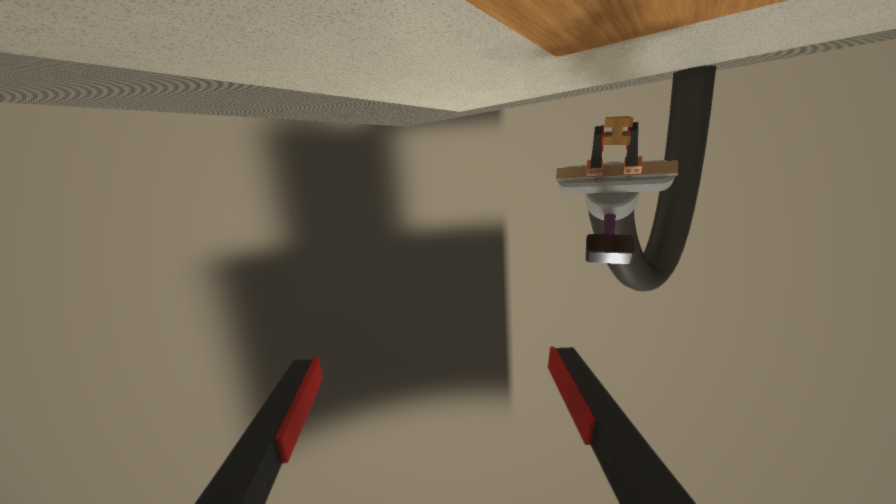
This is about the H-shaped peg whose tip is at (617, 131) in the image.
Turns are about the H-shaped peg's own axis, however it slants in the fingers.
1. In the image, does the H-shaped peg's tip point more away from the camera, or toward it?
toward
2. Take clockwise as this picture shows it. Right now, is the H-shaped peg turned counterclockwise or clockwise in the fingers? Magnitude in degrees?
4 degrees clockwise
